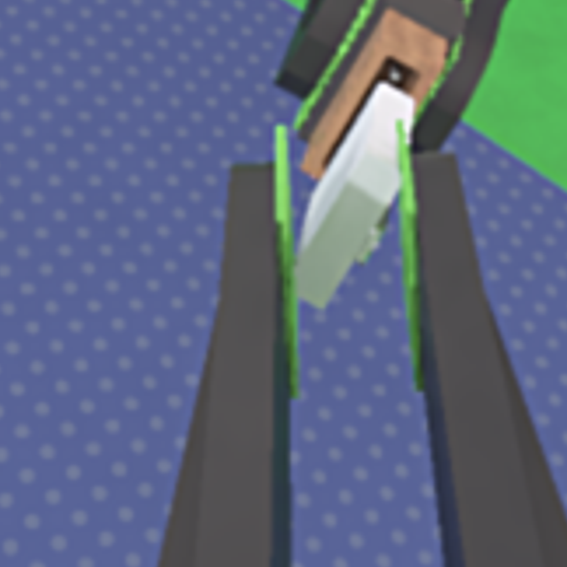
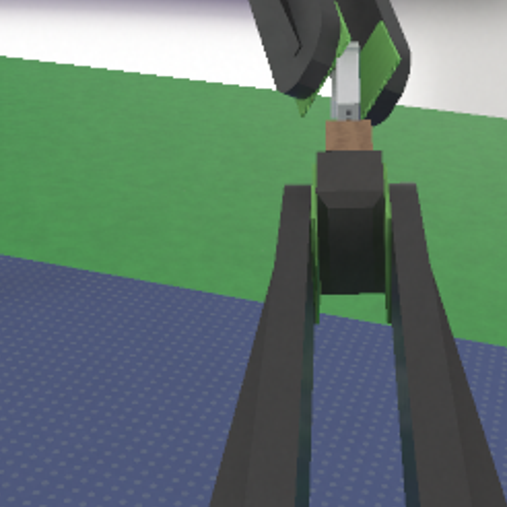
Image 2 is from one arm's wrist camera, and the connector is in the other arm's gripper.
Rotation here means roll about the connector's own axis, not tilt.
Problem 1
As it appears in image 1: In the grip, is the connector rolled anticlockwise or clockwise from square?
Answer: Clockwise

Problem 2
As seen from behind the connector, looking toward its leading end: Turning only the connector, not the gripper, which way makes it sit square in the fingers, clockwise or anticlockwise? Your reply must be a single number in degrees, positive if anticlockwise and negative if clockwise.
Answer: 32

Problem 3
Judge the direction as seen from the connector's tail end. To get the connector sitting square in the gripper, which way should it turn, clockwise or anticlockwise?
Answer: Anticlockwise
